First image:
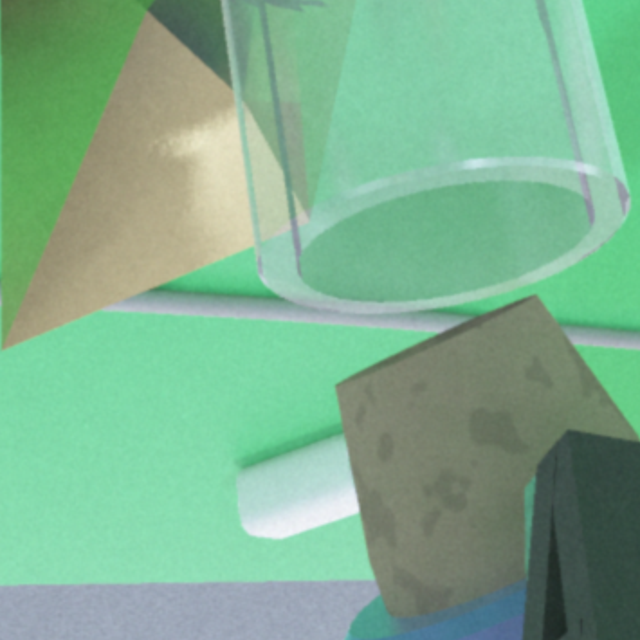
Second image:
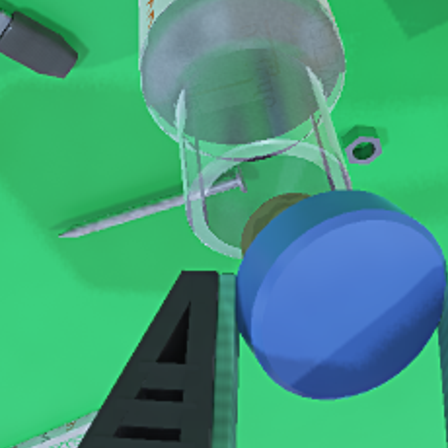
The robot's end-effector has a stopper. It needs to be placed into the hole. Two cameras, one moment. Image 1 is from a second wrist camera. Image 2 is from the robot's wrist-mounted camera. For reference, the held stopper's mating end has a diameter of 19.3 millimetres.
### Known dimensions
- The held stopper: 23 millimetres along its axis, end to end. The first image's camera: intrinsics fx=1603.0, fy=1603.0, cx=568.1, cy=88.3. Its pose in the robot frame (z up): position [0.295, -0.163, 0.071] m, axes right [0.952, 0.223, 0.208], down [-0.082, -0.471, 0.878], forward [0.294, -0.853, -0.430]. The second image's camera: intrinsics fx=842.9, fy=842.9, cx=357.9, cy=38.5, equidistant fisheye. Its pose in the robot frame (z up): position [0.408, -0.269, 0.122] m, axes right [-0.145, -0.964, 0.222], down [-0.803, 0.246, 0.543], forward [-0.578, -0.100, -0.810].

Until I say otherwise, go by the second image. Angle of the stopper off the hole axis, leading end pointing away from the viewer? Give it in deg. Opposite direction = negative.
19
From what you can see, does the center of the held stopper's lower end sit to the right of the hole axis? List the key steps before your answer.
Leading end at (288, 238), hole at (270, 205)
Gap along the axis ≈ 5.9 mm
Pushed straight in, it lands at (281, 210)
Its miss has a component of 10.2 px to the right
Scale that way ≈ 6.63 px/mm
Offset = 10.2 / 6.63 = 1.5 mm
So: Yes
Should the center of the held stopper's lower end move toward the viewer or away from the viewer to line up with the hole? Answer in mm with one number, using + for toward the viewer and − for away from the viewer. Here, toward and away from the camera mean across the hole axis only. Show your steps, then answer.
The second image: leading end at (288, 238), hole at (270, 205)
The first image: leading end at (436, 339), hole at (448, 245)
Let g be the gap along the axis, d the offset away from the second image's camera, and s the offset to the right in the second image
s ≈ 1.5 mm
In the second image it looks 5.3 mm out along the axis: 0.71 g + 0.71 d - 0.01 s = 5.3
In the first image it looks 5.9 mm out along the axis: 0.93 g - 0.1 d + 0.34 s = 5.9
Solving: g = 6.0 mm, d = 1.5 mm
So: 1.5
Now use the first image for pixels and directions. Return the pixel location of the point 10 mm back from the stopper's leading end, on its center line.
(497, 479)
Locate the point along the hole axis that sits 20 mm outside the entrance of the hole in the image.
(505, 542)
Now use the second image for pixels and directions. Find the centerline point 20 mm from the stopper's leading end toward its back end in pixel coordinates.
(346, 300)
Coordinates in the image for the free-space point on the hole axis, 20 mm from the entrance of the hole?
(292, 308)
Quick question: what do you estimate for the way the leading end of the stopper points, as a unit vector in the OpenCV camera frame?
[-0.43, -0.19, 0.88]
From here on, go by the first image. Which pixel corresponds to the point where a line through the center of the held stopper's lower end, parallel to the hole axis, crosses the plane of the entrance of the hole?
(421, 256)
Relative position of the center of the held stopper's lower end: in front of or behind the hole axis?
Behind
